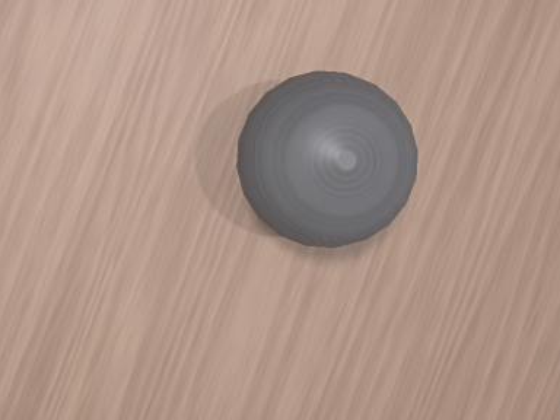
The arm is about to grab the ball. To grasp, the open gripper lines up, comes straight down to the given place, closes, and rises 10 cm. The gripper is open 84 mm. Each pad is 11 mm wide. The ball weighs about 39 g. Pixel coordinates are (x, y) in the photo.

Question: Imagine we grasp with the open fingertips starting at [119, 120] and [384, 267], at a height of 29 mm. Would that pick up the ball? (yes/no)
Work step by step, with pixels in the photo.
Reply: Way in: clear.
The fingers overlap it by 17 mm from their tips.
They only catch its edge, so the first finger pushes it aside.
Answer: no
